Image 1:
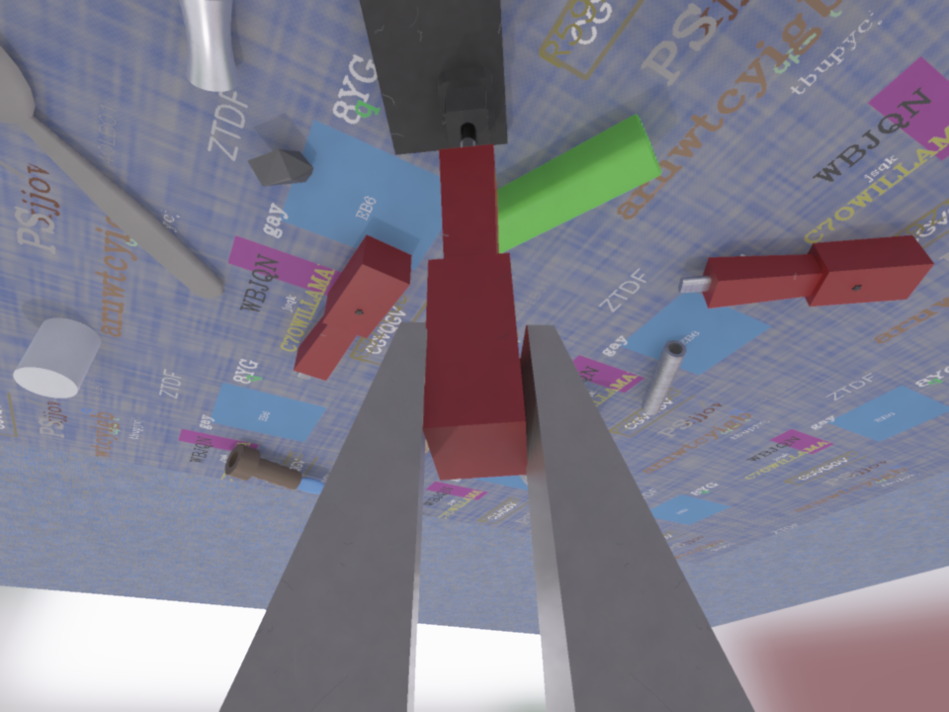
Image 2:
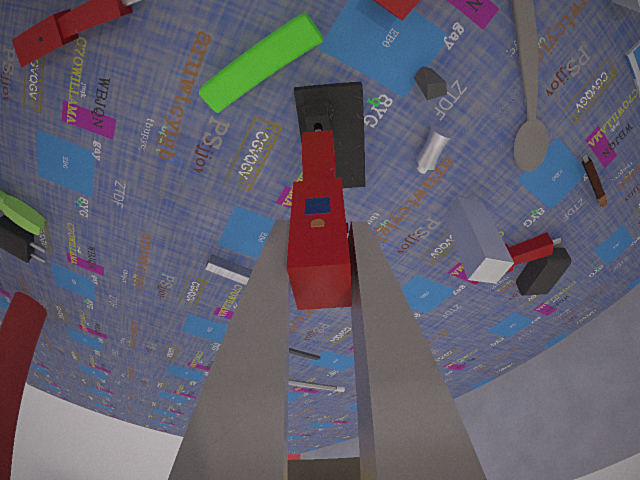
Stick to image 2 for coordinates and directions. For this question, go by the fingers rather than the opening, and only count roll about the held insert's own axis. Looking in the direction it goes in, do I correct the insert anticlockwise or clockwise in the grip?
clockwise
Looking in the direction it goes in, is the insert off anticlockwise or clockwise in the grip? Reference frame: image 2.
anticlockwise
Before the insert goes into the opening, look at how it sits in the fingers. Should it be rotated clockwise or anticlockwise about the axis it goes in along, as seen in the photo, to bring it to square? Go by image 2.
It should be rotated clockwise.
